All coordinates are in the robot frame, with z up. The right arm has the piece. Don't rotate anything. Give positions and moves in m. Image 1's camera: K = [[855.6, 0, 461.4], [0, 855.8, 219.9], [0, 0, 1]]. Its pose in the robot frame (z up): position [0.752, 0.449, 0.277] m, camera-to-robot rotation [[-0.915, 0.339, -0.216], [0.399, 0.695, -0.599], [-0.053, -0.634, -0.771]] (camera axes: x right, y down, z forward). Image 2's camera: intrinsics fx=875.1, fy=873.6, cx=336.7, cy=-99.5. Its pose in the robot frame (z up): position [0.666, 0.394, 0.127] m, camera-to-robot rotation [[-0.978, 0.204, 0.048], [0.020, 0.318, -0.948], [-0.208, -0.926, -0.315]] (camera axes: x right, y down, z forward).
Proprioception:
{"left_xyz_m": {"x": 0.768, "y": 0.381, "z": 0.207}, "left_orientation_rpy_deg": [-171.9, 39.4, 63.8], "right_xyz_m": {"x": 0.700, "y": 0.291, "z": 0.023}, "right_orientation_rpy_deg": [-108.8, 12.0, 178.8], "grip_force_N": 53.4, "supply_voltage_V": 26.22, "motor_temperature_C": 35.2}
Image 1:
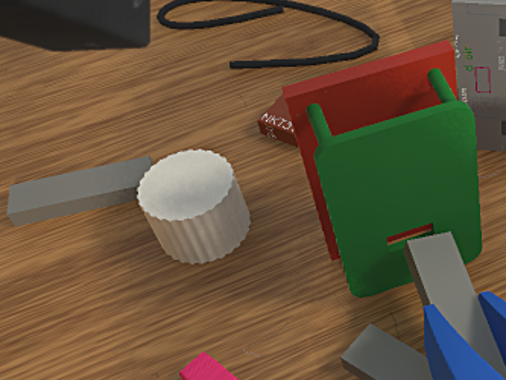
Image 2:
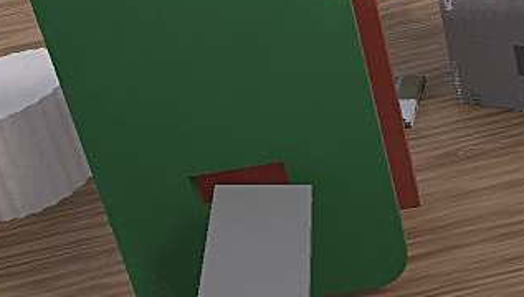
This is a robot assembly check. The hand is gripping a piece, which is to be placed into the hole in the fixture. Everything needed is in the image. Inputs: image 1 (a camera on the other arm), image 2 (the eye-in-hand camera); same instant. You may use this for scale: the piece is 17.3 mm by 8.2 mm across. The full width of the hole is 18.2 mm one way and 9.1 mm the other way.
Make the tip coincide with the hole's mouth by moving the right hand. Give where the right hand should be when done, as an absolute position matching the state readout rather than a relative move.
{"x": 0.705, "y": 0.287, "z": 0.023}
